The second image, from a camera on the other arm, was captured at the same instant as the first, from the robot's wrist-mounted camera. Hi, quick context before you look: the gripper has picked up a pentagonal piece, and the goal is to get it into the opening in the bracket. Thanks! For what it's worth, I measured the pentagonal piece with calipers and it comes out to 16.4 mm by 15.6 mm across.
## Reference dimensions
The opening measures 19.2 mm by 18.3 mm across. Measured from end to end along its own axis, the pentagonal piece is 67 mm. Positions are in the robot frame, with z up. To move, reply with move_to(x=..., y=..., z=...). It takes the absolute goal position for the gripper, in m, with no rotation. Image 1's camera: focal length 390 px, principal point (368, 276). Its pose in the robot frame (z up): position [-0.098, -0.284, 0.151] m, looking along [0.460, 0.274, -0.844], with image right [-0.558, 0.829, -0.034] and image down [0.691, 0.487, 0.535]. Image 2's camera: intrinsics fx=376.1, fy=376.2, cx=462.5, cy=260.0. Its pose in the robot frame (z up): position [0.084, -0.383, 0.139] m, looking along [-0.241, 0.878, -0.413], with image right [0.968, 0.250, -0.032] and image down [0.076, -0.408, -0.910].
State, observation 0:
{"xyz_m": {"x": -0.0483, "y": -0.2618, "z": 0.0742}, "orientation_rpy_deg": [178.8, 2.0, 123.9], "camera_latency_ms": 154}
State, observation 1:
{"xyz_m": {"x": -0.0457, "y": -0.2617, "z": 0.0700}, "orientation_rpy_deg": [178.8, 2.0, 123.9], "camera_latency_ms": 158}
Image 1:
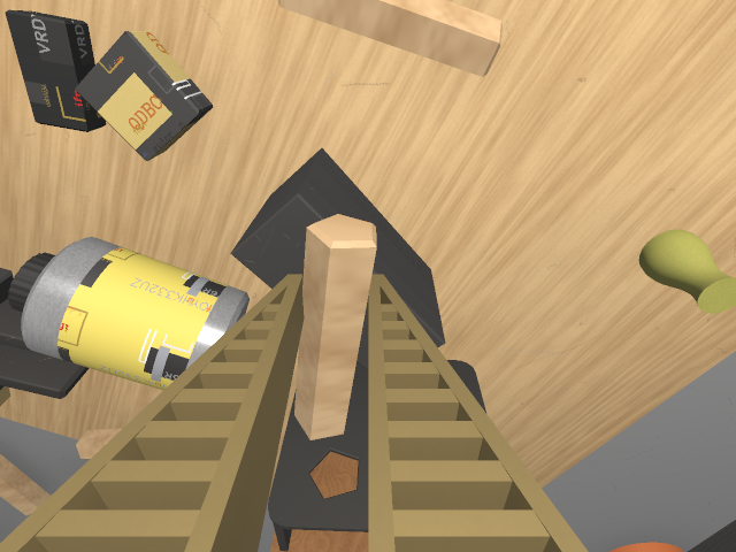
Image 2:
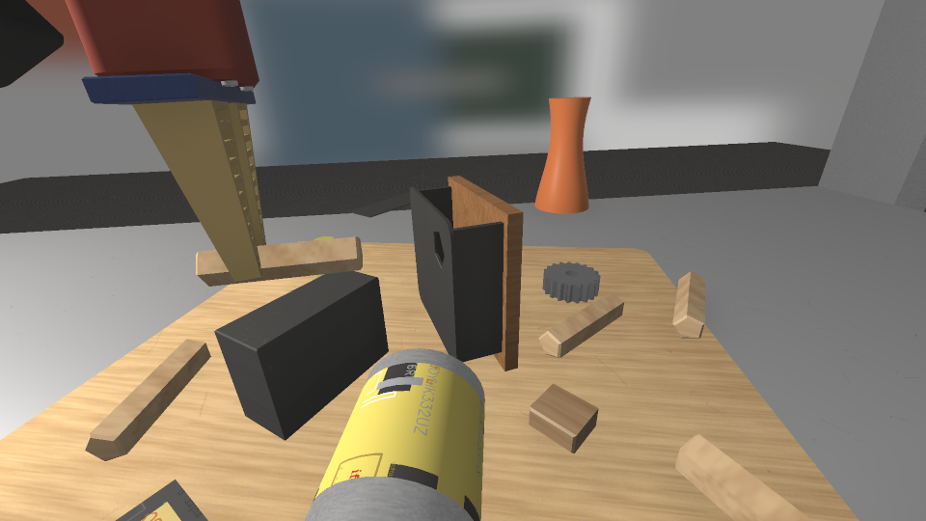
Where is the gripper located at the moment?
{"x": -0.0457, "y": -0.2617, "z": 0.0700}
